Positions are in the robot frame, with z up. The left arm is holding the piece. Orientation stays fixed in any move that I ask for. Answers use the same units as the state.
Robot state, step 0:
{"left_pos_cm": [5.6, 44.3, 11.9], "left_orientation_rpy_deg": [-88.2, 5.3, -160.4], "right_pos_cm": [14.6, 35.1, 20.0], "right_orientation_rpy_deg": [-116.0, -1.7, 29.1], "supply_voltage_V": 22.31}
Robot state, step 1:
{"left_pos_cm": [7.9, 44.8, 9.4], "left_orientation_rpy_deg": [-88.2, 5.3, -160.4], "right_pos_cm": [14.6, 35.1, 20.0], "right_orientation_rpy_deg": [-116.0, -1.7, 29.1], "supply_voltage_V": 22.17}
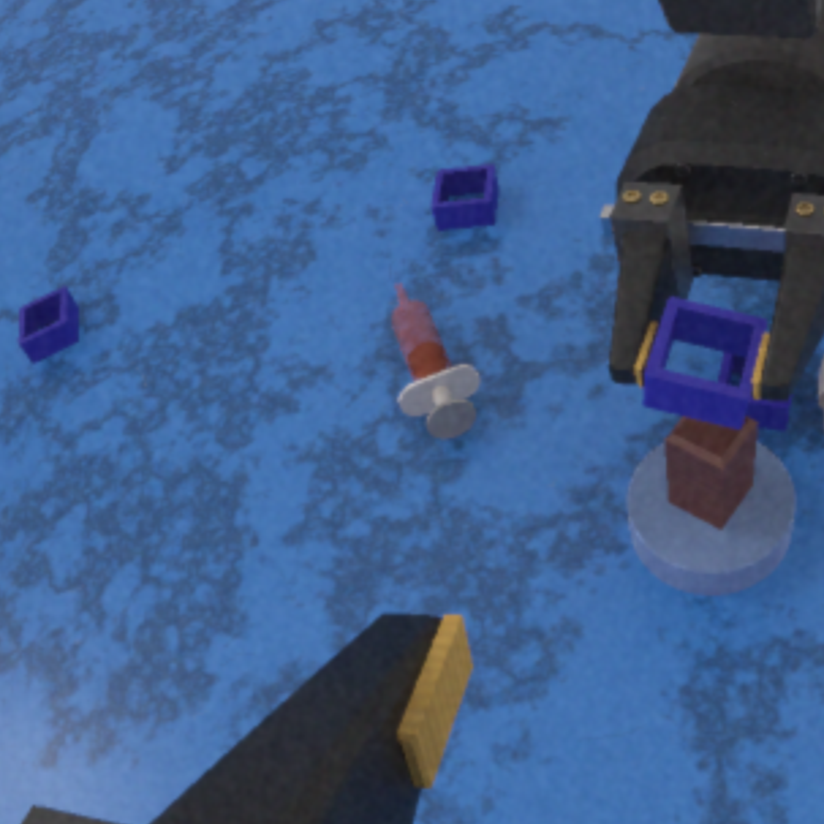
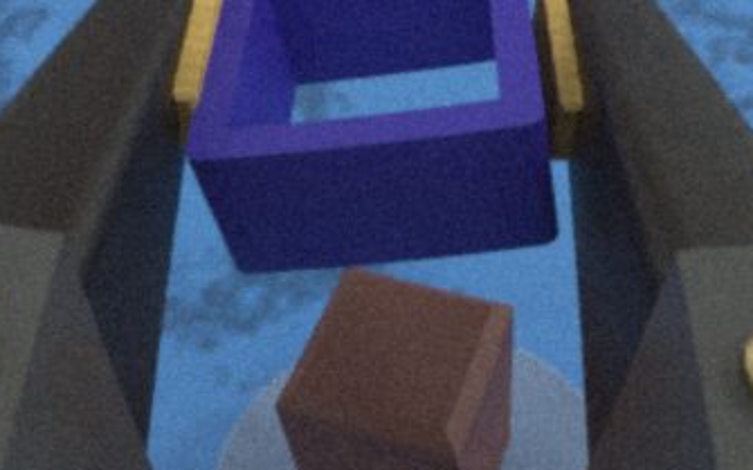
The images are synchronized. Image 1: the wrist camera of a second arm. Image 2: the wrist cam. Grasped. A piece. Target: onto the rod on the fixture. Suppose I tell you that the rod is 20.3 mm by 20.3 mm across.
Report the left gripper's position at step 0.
[5.6, 44.3, 11.9]
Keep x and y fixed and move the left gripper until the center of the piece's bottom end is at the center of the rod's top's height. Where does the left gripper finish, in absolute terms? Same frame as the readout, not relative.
[7.9, 44.8, 6.6]
